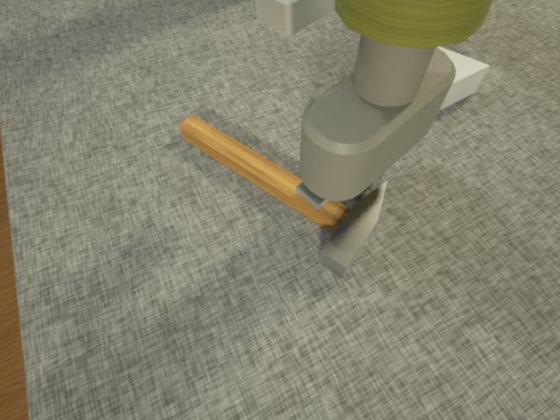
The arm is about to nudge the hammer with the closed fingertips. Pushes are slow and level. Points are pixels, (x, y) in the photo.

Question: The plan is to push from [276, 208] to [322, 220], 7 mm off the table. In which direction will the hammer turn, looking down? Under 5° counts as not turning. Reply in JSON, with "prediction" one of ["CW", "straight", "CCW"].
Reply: {"prediction": "CW"}
